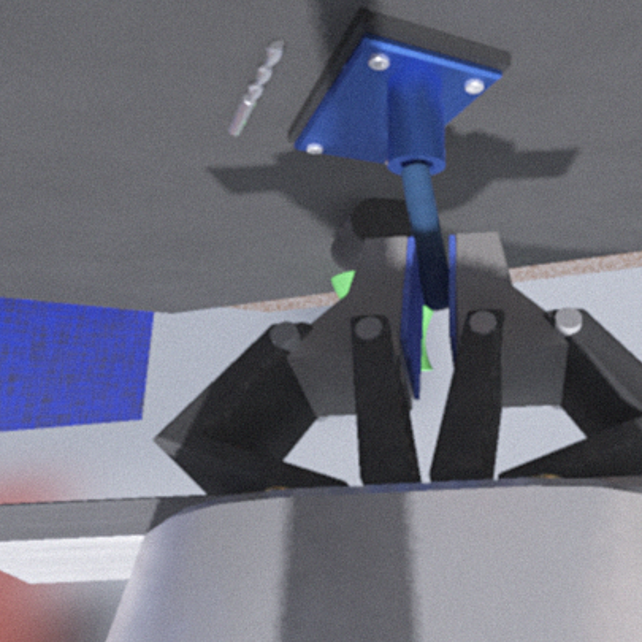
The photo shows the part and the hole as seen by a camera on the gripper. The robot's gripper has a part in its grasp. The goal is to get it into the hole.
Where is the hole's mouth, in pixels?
(416, 166)

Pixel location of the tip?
(414, 166)

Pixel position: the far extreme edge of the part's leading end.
(414, 171)

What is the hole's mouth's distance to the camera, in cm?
14.2 cm

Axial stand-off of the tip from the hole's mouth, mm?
2.2 mm

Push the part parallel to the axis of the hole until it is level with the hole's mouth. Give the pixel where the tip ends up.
(414, 158)

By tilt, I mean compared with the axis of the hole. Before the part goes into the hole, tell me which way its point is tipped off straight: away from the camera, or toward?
Away

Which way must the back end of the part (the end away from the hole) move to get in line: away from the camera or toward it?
Away from the camera

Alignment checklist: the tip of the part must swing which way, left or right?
right

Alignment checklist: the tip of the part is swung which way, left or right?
left

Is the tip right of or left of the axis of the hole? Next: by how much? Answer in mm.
Left, 0.6 mm

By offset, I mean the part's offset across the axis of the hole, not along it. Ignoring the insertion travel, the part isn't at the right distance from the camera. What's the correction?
Move it farther from the camera.
